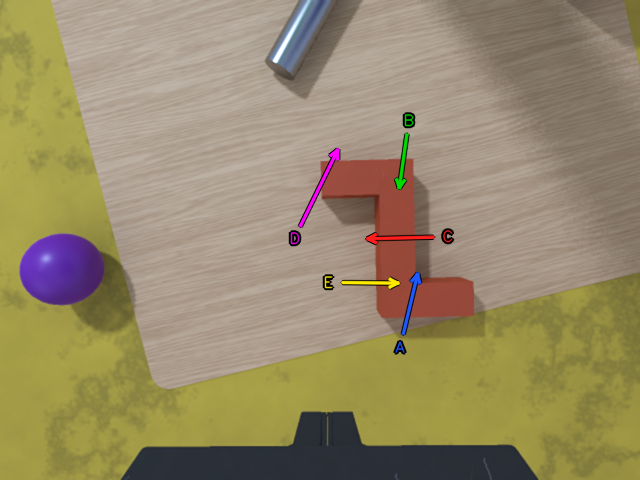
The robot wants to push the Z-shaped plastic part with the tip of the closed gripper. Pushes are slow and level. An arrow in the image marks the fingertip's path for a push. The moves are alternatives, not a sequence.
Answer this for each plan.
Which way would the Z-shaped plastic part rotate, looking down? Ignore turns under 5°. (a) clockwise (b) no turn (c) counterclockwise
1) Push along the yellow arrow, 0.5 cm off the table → c
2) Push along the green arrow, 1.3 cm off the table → b
